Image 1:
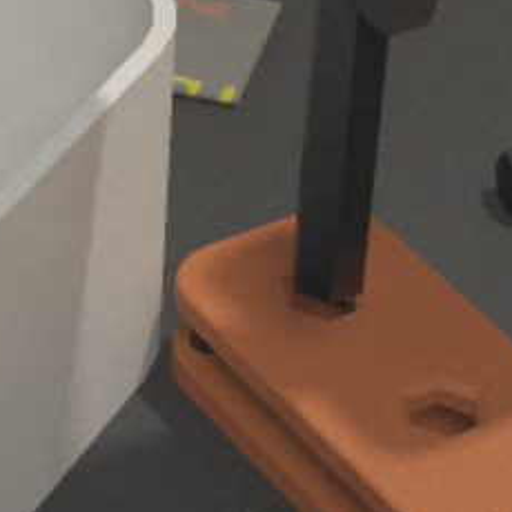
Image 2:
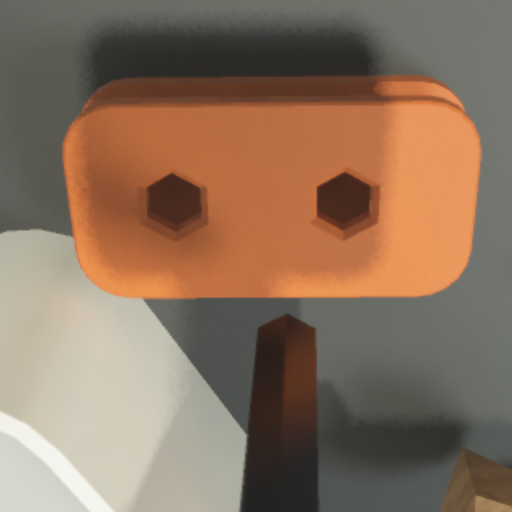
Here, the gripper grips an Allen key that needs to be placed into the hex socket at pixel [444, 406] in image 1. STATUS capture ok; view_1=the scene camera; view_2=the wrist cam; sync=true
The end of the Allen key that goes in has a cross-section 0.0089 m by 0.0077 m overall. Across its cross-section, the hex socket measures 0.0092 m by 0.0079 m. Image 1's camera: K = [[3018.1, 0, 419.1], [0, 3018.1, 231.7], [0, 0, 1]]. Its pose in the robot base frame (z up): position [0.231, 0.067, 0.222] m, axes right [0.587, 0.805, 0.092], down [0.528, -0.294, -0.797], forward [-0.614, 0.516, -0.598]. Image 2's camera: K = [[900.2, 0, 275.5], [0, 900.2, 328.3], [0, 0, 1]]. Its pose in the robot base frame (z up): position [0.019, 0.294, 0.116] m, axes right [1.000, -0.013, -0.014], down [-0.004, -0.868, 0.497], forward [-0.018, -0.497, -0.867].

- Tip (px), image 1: (326, 284)
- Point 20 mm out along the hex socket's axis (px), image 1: (461, 270)
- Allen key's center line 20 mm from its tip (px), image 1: (340, 137)
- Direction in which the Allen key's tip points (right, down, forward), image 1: [-0.09, 0.81, 0.58]
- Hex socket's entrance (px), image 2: (344, 204)
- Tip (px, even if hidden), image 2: (286, 340)
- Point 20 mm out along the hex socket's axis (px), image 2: (352, 265)
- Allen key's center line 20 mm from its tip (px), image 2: (283, 427)
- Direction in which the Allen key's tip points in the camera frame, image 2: [0.03, -0.49, 0.87]
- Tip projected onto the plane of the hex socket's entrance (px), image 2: (287, 282)
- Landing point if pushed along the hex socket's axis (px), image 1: (316, 400)

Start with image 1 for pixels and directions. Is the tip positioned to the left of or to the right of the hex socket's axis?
Left

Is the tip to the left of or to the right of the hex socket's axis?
Left

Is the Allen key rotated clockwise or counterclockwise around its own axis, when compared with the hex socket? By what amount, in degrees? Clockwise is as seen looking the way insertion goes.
0.7° clockwise

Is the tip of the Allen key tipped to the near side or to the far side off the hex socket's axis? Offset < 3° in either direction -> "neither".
neither

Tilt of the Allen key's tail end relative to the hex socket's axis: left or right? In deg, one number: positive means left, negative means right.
0.0

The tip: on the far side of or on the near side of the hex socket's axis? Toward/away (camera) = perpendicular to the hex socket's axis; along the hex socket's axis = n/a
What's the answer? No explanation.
Near side

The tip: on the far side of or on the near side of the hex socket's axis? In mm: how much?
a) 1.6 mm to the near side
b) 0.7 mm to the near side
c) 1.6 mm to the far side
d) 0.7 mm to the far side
a
